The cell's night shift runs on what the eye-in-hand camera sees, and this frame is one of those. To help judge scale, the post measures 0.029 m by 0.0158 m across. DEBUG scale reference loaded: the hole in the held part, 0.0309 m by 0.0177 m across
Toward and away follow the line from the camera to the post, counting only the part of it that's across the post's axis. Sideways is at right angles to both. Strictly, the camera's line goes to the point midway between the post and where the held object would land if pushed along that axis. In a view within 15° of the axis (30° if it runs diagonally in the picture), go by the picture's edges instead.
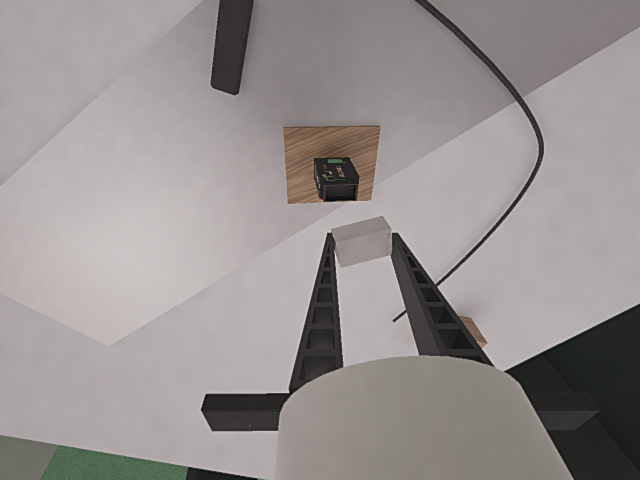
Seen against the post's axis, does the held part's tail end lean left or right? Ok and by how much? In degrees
right, 4°
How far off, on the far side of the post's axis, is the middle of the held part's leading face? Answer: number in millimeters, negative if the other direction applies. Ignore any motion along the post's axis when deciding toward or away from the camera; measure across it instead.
-2.9
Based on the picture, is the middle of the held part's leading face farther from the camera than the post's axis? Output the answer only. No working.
no
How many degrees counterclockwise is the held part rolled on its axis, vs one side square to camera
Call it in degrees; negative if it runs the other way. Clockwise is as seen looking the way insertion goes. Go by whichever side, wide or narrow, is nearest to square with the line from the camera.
-15
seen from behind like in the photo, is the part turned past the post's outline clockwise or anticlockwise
anticlockwise
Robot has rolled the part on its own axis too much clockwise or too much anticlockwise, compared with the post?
anticlockwise
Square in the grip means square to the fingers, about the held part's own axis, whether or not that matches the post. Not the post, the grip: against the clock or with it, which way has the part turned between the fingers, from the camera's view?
against
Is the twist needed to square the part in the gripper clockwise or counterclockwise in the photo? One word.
clockwise
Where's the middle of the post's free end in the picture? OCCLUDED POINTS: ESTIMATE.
(340, 193)
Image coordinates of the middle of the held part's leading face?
(358, 234)
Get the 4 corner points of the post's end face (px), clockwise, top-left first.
(323, 185), (358, 183), (356, 200), (323, 202)
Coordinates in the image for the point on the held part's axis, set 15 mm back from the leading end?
(365, 248)
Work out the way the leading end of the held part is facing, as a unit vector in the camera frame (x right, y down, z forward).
[-0.17, -0.57, 0.80]
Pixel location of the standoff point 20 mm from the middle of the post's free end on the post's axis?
(345, 204)
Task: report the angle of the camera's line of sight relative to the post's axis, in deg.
28°
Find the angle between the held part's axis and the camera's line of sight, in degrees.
38°
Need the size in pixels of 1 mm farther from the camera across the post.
1.1
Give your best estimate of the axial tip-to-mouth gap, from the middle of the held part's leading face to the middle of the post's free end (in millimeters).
66.3 mm
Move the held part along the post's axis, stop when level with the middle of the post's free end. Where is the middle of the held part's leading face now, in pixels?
(340, 189)
